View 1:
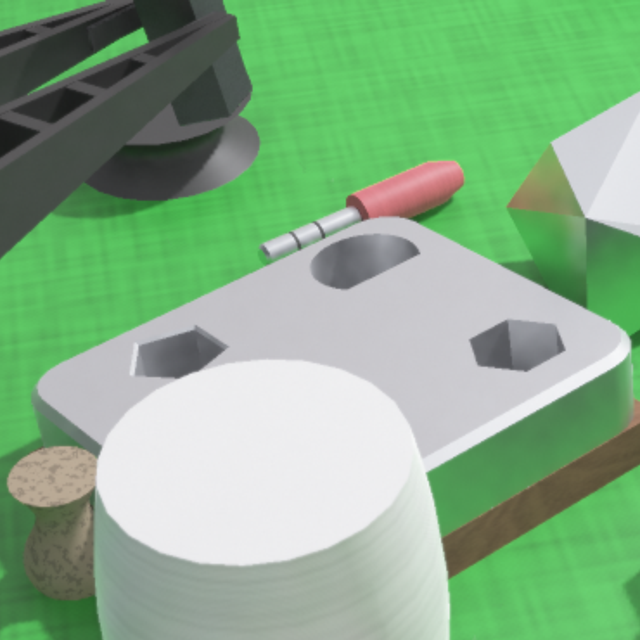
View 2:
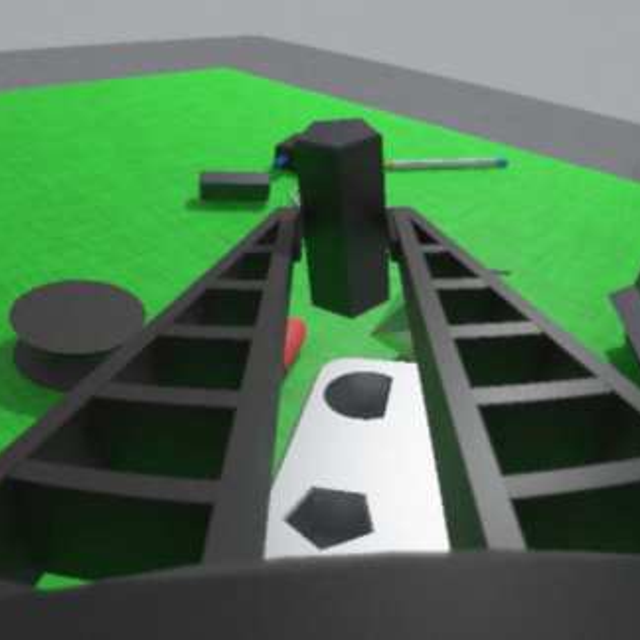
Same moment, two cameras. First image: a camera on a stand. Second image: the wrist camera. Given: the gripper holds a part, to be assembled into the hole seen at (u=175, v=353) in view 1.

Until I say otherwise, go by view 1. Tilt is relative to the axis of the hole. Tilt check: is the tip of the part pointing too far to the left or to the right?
right

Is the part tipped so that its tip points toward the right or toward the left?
Its tip points toward the right.

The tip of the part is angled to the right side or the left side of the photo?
It is angled to the right side.

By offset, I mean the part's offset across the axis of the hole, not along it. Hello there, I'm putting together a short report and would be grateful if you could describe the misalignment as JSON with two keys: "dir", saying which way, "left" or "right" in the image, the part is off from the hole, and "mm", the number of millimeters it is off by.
{"dir": "right", "mm": 19}

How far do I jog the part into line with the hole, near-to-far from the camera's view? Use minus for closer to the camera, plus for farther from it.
-9 mm

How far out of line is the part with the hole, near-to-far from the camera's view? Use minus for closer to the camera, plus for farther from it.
+9 mm

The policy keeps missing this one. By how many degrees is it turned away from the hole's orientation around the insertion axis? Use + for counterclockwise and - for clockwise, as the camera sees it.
12°
